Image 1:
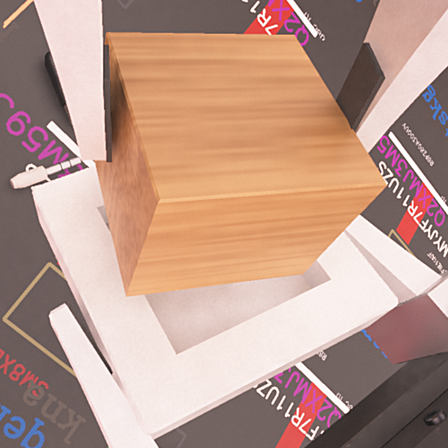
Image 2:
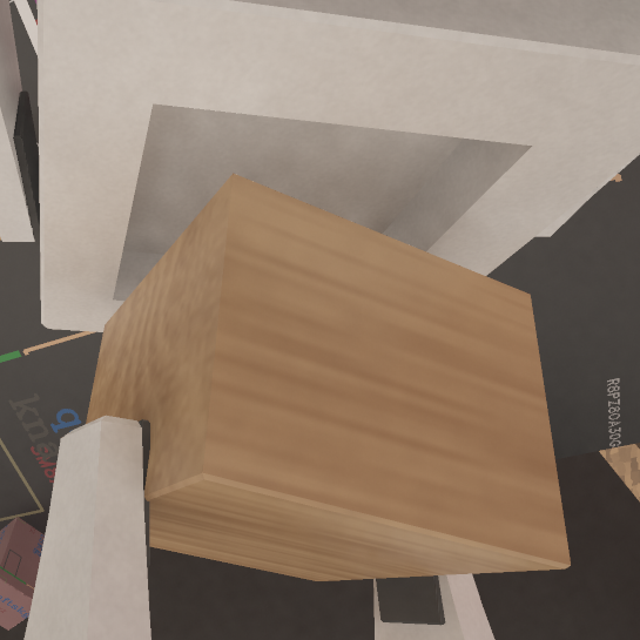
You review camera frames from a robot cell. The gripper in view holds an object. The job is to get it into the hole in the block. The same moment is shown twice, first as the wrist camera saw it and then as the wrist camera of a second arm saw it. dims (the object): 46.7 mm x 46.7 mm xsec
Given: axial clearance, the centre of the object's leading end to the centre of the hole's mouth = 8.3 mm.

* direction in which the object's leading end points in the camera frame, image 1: [-0.16, 0.54, 0.83]
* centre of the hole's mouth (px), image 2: [282, 237]
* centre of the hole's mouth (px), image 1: [210, 242]
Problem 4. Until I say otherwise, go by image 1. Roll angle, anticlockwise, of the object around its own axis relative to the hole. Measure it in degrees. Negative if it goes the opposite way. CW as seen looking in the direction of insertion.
-14.0
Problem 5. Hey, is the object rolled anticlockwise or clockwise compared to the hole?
clockwise
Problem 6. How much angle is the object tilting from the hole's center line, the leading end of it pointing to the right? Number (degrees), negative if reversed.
-5.8
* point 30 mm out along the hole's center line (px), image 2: [302, 426]
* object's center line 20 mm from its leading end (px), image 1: [214, 158]
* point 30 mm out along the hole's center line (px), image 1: [234, 176]
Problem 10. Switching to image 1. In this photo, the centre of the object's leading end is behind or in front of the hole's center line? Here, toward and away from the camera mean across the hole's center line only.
behind
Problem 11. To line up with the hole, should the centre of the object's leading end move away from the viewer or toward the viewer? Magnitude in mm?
3.3 mm toward
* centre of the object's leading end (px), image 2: [289, 309]
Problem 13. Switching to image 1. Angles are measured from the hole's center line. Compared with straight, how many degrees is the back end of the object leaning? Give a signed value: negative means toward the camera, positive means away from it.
+5.5°
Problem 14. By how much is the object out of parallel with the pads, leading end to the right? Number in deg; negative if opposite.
-8.4
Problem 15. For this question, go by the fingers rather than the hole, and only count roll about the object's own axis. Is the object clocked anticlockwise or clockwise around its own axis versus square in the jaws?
anticlockwise
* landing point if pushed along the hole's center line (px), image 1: [187, 225]
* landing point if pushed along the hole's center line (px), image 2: [284, 264]
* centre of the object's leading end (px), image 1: [191, 209]
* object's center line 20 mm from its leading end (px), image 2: [283, 428]
